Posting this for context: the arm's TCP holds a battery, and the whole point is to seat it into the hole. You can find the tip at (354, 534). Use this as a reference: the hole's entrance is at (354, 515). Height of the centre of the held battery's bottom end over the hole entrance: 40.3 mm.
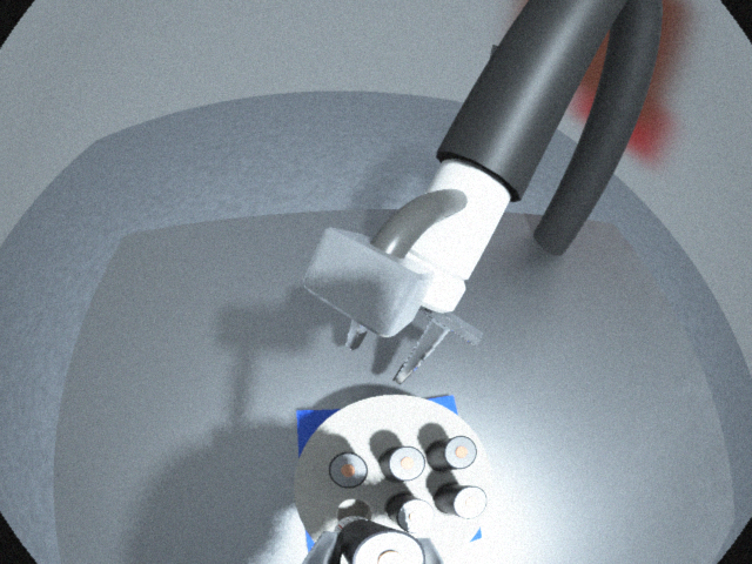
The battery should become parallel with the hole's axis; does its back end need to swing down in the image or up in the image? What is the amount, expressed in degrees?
6° down

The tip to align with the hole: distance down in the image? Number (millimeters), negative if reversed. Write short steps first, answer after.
Tip at (354, 534), hole at (354, 515)
Gap along the axis ≈ 40.3 mm
Pushed straight in, it lands at (353, 521)
Its miss has a component of 5.8 px down in the image
Scale that way ≈ 1.38 px/mm
Offset = 5.8 / 1.38 = 4.2 mm
Answer: -4.2

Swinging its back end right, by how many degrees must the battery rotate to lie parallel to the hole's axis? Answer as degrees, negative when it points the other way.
-7
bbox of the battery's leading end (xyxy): [333, 516, 374, 552]
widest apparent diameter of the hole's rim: 36 px
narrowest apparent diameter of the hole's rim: 31 px
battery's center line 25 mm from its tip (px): (362, 541)
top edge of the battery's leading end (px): (354, 516)
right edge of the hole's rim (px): (371, 515)
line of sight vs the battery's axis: 11°
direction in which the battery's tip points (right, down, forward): [-0.21, 0.70, 0.68]
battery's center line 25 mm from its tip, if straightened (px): (355, 546)
